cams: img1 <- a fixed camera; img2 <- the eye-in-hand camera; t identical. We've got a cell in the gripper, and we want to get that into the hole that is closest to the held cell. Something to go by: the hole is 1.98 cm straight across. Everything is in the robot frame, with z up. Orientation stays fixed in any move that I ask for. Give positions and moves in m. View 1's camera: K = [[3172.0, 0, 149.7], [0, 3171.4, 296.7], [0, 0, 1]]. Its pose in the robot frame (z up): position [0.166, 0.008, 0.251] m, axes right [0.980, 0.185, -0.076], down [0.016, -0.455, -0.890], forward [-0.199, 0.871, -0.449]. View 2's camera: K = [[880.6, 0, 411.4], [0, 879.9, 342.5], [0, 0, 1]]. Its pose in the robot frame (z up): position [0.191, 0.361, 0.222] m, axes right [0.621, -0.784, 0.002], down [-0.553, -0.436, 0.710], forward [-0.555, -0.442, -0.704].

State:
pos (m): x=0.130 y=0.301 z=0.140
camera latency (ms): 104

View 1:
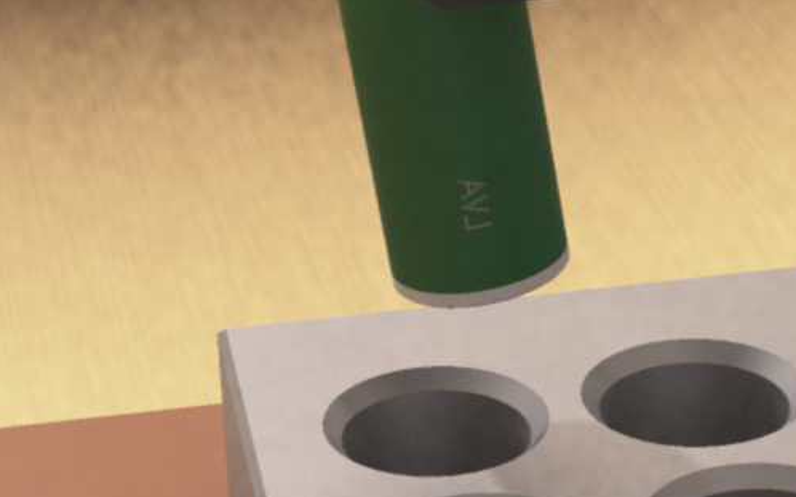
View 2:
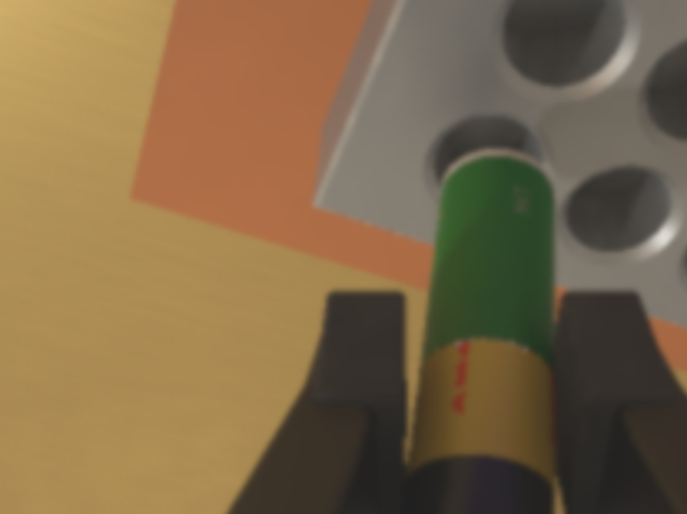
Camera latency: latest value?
104 ms
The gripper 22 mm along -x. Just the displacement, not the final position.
x=-0.022 y=0.000 z=0.000
